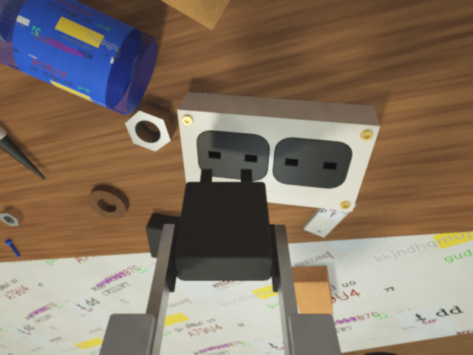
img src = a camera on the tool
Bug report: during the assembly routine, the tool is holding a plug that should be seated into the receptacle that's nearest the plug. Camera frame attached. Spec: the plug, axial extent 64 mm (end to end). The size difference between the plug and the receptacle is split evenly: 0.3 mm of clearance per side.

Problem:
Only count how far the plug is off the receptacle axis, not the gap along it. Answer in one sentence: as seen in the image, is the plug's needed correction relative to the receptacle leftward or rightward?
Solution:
Its needed correction is rightward.
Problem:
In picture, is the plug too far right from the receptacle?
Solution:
No
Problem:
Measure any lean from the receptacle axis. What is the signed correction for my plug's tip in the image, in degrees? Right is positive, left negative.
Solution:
9.0°
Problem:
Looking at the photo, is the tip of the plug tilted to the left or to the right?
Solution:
To the left.
